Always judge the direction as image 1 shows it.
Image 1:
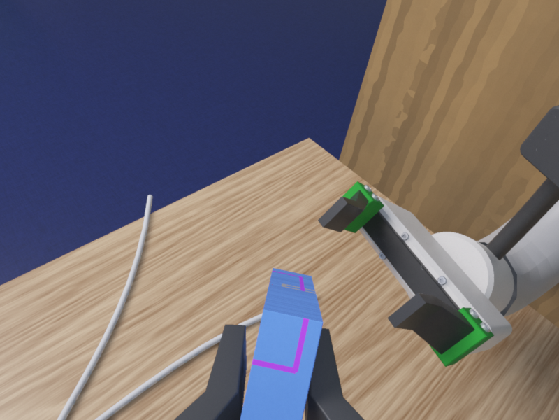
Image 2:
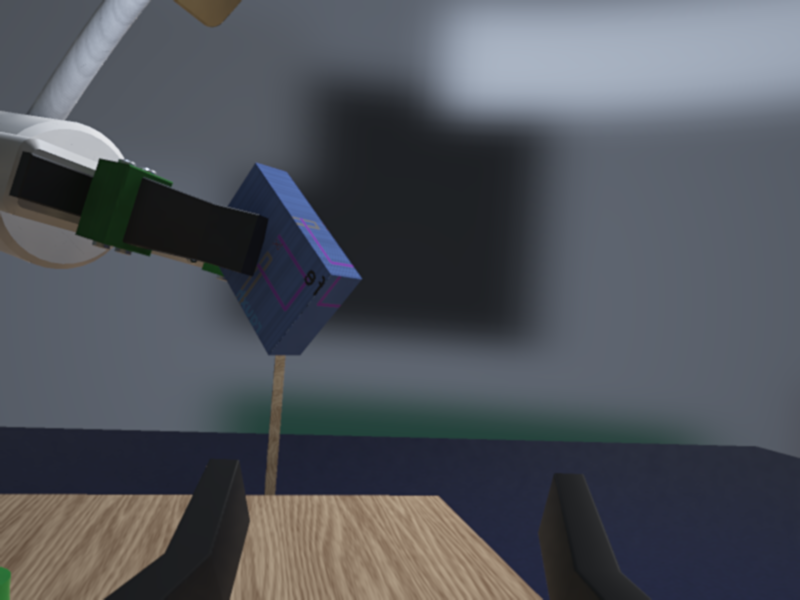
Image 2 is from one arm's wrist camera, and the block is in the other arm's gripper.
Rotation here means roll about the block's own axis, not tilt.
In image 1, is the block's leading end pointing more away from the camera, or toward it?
away
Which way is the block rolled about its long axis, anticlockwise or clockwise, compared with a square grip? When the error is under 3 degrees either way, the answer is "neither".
clockwise
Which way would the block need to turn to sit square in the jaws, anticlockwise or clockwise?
anticlockwise
